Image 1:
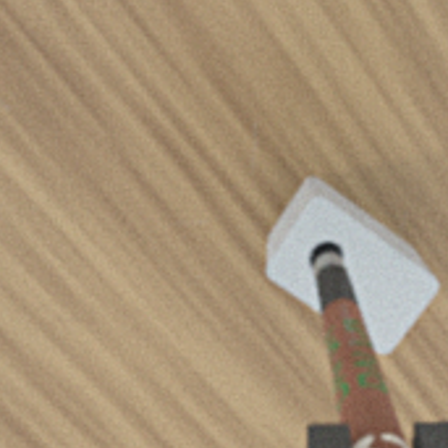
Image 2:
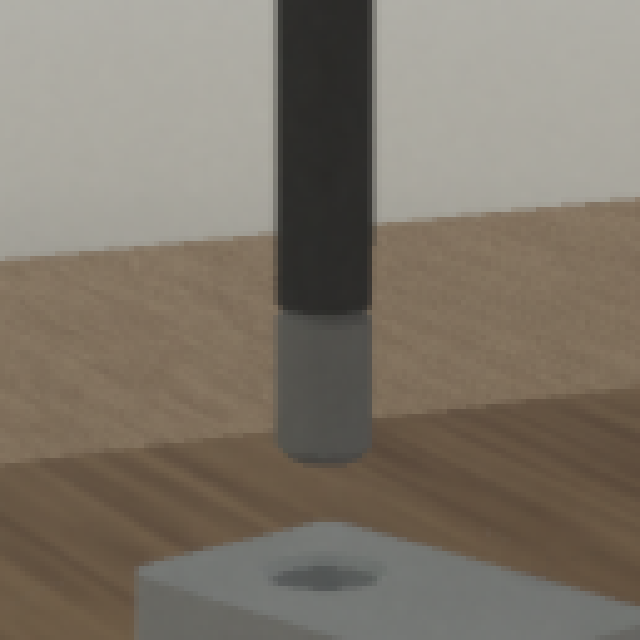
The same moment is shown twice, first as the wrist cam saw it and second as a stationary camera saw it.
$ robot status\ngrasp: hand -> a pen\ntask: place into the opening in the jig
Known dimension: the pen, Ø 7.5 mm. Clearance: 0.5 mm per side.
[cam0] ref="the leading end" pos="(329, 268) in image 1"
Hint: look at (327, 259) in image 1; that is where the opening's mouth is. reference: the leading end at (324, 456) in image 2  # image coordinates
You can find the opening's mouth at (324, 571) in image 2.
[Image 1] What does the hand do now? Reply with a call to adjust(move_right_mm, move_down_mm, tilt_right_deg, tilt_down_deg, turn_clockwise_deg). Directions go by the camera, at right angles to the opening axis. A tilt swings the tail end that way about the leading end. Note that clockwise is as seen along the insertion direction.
adjust(0.0, 0.0, 0, 0, 0)
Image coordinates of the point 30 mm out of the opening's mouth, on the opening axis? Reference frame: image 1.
(335, 291)
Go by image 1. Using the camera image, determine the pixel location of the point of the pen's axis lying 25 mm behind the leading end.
(336, 296)
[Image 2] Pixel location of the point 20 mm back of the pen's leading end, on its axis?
(324, 206)
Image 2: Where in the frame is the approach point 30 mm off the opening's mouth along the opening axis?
(324, 198)
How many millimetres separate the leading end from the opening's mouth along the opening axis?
9.4 mm
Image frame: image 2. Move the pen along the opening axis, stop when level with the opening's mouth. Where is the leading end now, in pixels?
(324, 571)
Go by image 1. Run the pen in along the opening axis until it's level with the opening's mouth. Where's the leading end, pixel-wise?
(327, 259)
